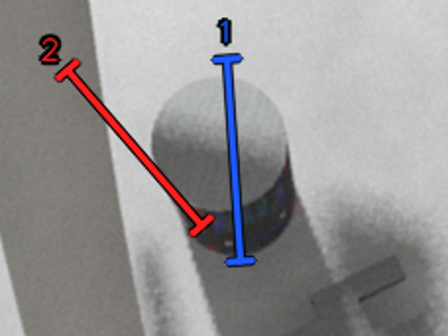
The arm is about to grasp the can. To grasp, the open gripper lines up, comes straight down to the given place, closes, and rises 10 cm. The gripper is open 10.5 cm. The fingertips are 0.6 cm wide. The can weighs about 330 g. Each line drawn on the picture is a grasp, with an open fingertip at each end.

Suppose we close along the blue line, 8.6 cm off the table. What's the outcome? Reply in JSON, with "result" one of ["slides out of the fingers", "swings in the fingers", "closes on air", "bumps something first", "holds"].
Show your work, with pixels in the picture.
Open fingertips: [226, 59] and [240, 261]
Way in: clear.
The fingers overlap it by 3.6 cm from their tips.
Width at the pads: 6.5 cm
Once gripped, the pads press on it about 5° from head-on.
Weight: about 330 g
Center of mass: [228, 171], 0.5 cm horizontally from the middle of where it's gripped
The pads can hold that.
Answer: {"result": "holds"}
